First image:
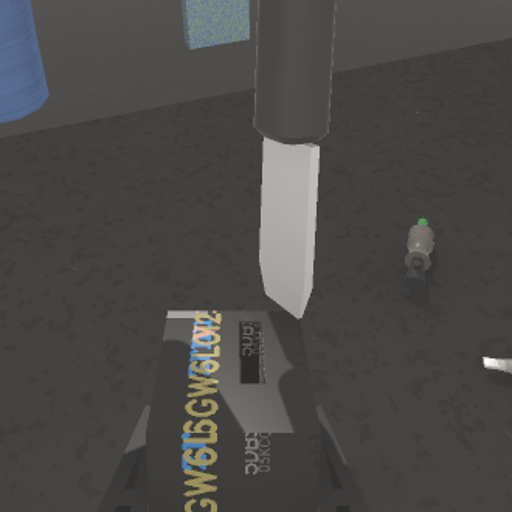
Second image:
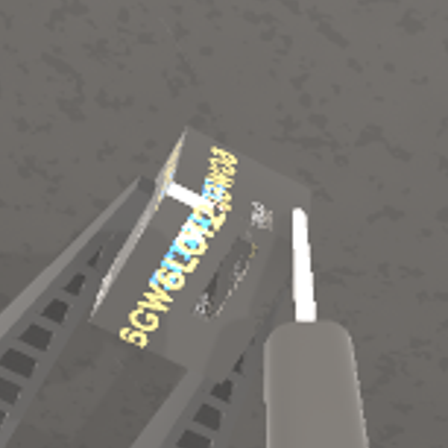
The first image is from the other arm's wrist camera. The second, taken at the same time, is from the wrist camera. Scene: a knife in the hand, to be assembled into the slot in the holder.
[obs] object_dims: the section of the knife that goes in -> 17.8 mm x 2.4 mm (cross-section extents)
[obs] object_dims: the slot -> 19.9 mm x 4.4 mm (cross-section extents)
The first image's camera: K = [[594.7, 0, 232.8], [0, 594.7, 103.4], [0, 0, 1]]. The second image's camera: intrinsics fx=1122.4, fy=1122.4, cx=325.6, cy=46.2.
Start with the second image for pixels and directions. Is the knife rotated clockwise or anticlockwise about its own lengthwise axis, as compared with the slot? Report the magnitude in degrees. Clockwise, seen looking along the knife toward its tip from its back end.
Anticlockwise, 31°
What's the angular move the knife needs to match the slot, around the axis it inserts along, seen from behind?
31 degrees clockwise
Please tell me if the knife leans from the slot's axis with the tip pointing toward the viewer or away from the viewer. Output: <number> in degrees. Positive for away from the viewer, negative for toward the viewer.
3
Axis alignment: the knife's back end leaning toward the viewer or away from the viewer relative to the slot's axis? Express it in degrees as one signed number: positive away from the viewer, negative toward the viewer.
-3
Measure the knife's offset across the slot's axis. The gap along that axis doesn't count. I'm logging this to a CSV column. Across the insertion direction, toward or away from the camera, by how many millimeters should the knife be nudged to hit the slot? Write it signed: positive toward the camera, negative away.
-11.1
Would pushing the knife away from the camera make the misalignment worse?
No
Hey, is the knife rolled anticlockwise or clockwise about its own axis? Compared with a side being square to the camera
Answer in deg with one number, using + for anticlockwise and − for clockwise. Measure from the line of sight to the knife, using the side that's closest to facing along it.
-3
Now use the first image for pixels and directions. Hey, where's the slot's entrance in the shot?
(251, 350)
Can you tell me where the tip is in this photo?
(283, 305)
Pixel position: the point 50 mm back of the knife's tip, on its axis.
(292, 97)
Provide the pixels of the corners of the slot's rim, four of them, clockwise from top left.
(240, 322), (259, 322), (264, 383), (241, 383)
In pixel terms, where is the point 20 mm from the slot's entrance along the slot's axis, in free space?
(251, 264)
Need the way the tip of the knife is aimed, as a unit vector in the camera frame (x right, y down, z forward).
[-0.03, 0.98, 0.18]
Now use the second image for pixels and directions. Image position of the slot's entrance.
(224, 280)
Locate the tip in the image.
(298, 238)
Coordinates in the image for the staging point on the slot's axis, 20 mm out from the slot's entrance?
(216, 339)
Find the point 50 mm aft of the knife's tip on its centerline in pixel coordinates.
(311, 390)
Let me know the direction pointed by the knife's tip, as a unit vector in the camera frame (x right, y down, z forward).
[-0.06, -0.31, 0.95]
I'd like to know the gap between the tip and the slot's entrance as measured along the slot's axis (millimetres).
0.5 mm
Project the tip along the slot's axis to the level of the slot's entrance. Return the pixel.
(298, 237)
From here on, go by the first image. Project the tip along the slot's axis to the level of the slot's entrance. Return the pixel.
(282, 307)
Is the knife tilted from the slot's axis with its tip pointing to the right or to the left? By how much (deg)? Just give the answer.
Left, 1°
